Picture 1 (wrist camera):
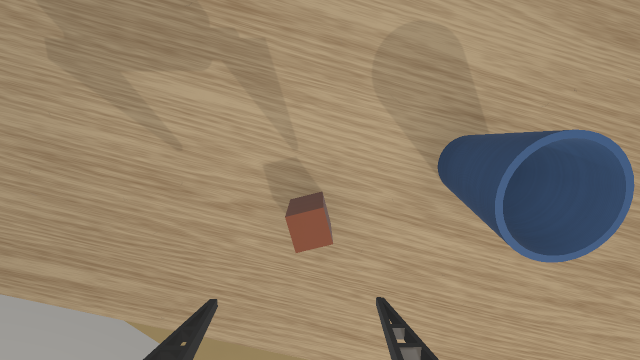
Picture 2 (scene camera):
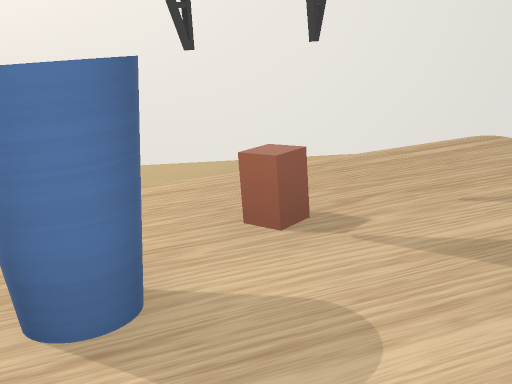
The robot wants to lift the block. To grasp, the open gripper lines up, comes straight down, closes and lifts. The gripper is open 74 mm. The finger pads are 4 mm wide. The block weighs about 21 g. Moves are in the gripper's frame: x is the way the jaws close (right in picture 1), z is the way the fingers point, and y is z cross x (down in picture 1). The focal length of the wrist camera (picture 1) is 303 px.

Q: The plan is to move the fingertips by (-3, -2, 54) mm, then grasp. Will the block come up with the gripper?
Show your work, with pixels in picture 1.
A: Open fingertips: (240, 246) and (355, 245)
Their height above the table: 35 mm
Way in: clear.
The fingers overlap it by 3 mm from their tips.
They only catch its edge, so the first finger pushes it aside.
Answer: No.

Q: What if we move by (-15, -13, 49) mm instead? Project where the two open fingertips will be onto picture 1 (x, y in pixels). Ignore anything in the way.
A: (216, 235) and (337, 234)

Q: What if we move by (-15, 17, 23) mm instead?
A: (205, 303) and (339, 302)

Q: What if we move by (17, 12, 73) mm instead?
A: (275, 254) and (379, 253)

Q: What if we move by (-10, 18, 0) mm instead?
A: (198, 336) and (353, 334)

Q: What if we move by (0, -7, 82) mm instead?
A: (252, 224) and (355, 223)

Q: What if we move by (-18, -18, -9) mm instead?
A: (164, 278) and (339, 277)
